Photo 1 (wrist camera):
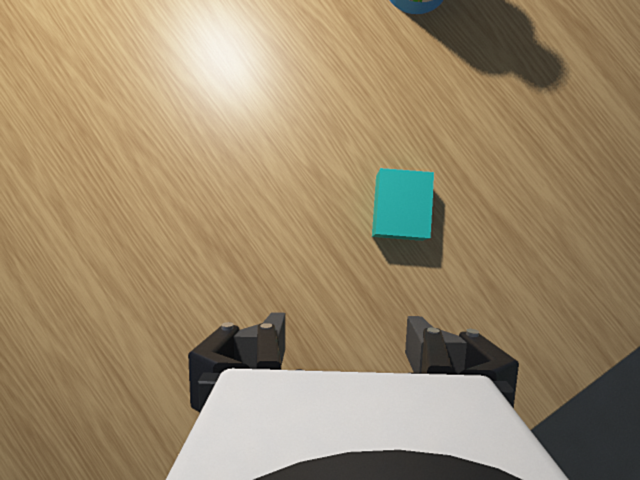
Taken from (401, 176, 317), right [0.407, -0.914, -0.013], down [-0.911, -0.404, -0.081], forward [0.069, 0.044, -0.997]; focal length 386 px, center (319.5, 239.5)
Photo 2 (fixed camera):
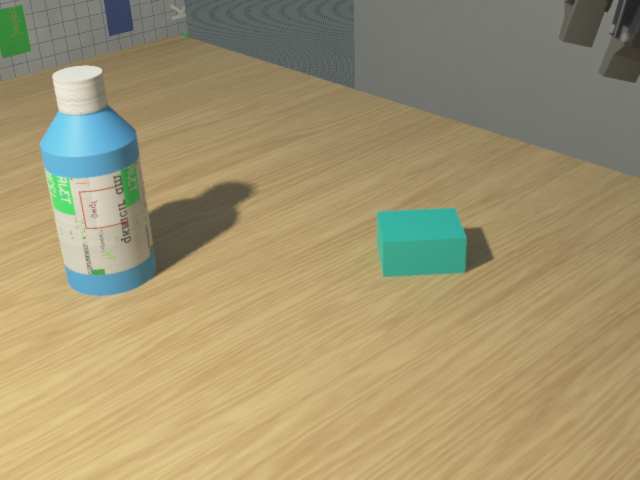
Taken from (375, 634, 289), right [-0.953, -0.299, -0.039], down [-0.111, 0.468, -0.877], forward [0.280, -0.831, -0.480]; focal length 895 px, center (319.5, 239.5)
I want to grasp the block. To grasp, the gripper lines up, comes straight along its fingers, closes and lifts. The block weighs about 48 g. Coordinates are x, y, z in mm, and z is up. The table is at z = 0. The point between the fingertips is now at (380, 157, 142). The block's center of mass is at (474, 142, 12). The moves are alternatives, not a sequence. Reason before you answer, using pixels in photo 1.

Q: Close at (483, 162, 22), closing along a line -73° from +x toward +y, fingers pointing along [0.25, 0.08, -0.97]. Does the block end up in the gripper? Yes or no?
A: Open fingertips: (350, 179) and (419, 187)
Their height above the table: 22 mm
Way in: a finger hits the block at (419, 199).
Answer: No

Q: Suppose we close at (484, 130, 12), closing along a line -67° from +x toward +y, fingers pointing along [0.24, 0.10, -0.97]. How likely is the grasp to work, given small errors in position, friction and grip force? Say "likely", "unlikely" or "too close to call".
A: Open fingertips: (386, 199) and (454, 200)
Their height above the table: 12 mm
Way in: a finger hits the block at (388, 212).
Answer: unlikely

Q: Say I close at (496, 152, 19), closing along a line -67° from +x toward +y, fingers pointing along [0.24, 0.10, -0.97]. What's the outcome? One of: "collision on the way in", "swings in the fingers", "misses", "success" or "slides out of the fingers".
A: Open fingertips: (368, 172) and (437, 174)
Their height above the table: 19 mm
Way in: clear.
The fingers overlap it by 8 mm from their tips.
Width at the pads: 40 mm
Once gripped, the pads press on it head-on.
Weight: about 48 g
Center of mass: (401, 205)
The pads can hold that.
Answer: success

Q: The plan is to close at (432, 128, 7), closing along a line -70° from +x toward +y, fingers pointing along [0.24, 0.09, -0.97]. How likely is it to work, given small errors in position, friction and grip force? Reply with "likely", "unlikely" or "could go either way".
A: Open fingertips: (362, 258) and (429, 263)
Their height above the table: 7 mm
Way in: clear.
Between the pads: nothing. They close 10 mm to the side of it.
Answer: unlikely

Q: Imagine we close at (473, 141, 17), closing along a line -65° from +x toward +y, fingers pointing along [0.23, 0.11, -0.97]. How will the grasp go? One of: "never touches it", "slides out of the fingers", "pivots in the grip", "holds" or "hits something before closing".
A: Open fingertips: (368, 207) and (437, 205)
Their height above the table: 17 mm
Way in: clear.
The fingers overlap it by 11 mm from their tips.
Width at the pads: 43 mm
Once gripped, the pads press on it about 5° from head-on.
Weight: about 48 g
Center of mass: (401, 205)
The pads can hold that.
Answer: holds

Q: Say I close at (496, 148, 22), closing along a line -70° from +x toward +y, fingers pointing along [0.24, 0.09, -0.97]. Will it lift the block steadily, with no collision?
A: Open fingertips: (373, 172) and (442, 177)
Their height above the table: 22 mm
Way in: clear.
The fingers overlap it by 6 mm from their tips.
Width at the pads: 40 mm
Once gripped, the pads press on it head-on.
Weight: about 48 g
Center of mass: (401, 205)
The pads can hold that.
Answer: Yes

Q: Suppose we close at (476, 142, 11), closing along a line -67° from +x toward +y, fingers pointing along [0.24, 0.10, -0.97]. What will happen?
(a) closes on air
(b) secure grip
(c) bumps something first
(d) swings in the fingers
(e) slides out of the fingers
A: Open fingertips: (367, 202) and (435, 203)
Their height above the table: 11 mm
Way in: clear.
The fingers overlap it by 17 mm from their tips.
Width at the pads: 42 mm
Once gripped, the pads press on it head-on.
Weight: about 48 g
Center of mass: (401, 205)
The pads can hold that.
Answer: b
